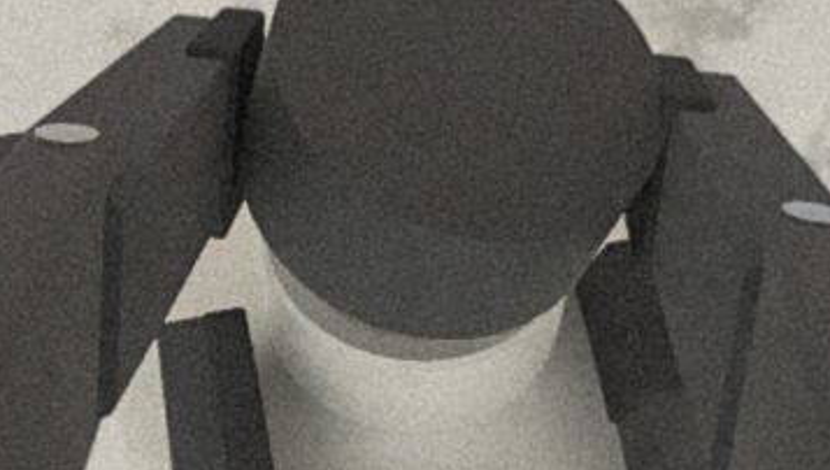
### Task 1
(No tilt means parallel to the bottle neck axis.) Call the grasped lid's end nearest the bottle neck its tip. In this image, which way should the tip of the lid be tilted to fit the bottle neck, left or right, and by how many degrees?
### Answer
Right, 12.0 degrees

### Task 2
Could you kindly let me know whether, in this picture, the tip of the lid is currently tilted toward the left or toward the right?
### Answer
The tip is tilted toward the left.

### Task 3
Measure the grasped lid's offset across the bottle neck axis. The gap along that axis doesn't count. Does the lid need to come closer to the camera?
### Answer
No.

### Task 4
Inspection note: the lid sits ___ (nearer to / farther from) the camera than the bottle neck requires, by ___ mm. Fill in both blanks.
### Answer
Nearer to, 3 mm

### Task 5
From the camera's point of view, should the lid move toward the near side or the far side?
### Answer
Toward the far side.
